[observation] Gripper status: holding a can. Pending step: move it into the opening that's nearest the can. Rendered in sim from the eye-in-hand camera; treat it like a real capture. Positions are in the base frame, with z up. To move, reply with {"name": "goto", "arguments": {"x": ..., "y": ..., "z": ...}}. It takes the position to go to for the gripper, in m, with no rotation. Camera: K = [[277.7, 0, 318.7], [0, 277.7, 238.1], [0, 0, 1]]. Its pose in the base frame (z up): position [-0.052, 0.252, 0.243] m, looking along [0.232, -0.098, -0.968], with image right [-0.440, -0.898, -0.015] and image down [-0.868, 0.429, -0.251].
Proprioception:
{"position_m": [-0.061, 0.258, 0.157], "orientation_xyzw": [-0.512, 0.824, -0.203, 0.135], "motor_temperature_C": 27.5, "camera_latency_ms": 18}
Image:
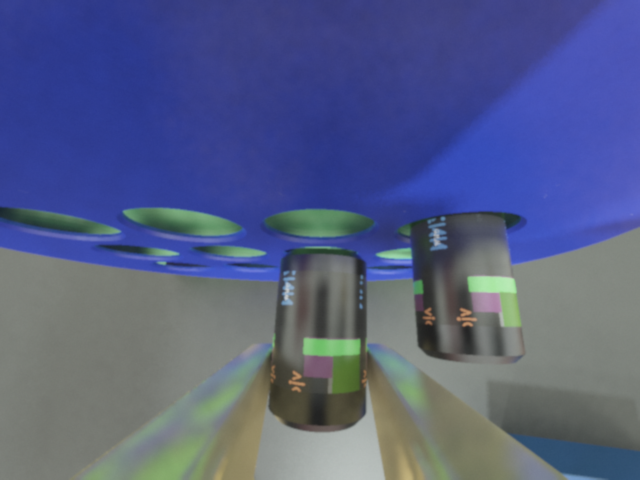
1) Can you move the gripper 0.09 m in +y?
{"name": "goto", "arguments": {"x": -0.061, "y": 0.348, "z": 0.157}}

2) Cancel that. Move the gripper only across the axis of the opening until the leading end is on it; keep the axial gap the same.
{"name": "goto", "arguments": {"x": -0.060, "y": 0.259, "z": 0.158}}
